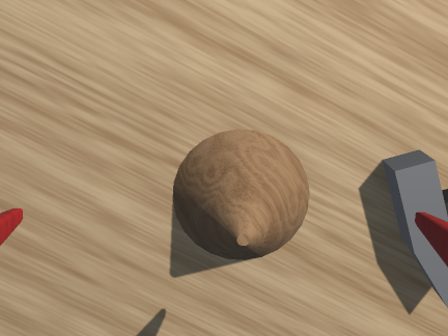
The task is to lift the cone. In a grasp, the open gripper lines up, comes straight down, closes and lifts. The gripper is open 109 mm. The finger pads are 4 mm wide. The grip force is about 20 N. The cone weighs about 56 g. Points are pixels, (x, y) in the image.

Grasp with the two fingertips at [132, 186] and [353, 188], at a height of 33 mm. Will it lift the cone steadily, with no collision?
No
